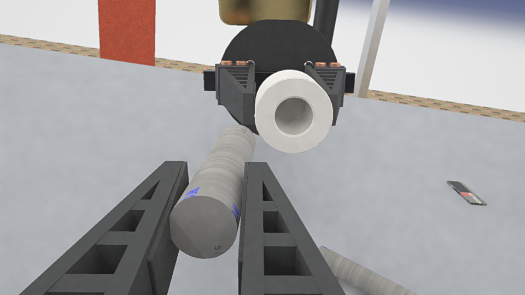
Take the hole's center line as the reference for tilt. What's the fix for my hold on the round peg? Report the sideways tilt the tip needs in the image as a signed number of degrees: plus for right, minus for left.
-2.4°
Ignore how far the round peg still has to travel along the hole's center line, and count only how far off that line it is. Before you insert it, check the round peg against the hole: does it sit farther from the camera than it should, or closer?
Farther
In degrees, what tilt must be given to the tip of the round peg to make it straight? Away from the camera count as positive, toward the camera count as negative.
-3.3°
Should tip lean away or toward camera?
toward
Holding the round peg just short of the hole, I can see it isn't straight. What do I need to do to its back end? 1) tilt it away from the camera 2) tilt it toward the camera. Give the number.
1
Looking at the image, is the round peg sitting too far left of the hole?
Yes
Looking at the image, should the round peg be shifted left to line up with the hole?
No
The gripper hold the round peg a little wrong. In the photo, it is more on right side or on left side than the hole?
Left side
